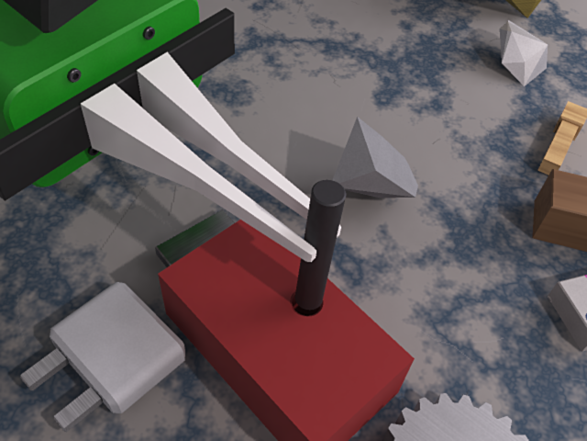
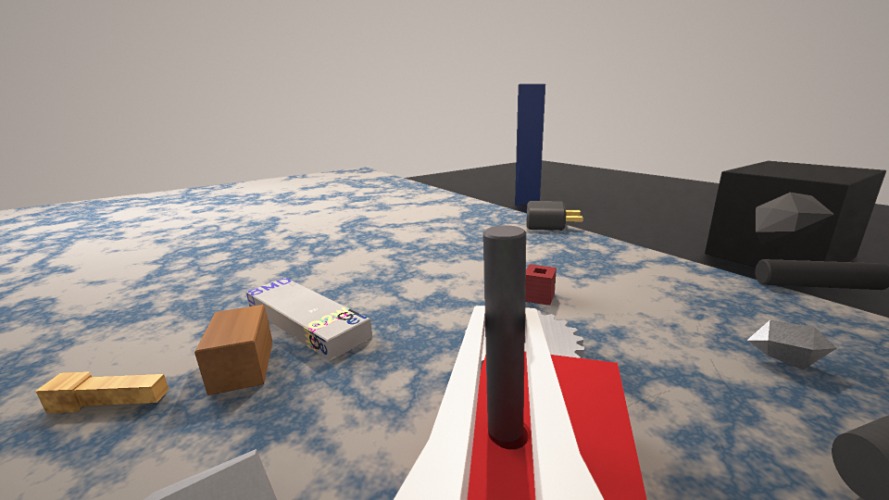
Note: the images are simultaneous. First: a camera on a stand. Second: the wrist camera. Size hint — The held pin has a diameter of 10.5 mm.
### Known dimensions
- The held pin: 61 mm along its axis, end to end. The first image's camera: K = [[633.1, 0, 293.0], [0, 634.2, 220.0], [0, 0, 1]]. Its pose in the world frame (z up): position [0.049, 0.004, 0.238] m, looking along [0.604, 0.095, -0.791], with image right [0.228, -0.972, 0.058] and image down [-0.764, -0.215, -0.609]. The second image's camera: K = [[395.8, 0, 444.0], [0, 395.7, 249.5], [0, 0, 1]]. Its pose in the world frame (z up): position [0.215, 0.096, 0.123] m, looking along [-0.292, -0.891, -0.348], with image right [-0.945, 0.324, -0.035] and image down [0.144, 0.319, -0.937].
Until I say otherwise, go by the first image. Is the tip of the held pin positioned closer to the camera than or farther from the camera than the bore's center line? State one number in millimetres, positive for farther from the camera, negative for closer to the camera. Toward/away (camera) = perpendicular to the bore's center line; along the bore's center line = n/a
1.0
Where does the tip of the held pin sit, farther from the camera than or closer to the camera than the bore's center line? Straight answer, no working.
Farther
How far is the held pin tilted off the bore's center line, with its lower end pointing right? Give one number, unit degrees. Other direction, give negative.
-1
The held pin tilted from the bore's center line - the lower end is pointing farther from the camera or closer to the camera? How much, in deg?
1° closer
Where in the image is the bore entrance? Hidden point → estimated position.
(306, 301)
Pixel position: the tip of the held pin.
(308, 298)
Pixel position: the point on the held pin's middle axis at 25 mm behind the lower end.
(315, 260)
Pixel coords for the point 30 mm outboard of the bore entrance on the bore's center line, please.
(313, 256)
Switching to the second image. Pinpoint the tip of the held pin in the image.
(505, 429)
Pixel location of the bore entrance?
(509, 432)
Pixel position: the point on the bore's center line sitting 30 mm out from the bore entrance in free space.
(511, 346)
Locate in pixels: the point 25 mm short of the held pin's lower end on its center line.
(505, 357)
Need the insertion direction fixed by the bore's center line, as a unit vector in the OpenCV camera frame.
[0.04, 0.94, 0.35]
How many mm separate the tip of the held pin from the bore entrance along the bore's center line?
1.2 mm
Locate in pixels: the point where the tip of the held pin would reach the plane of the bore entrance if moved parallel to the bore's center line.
(505, 432)
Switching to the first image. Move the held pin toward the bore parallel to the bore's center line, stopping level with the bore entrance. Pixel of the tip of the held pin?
(308, 299)
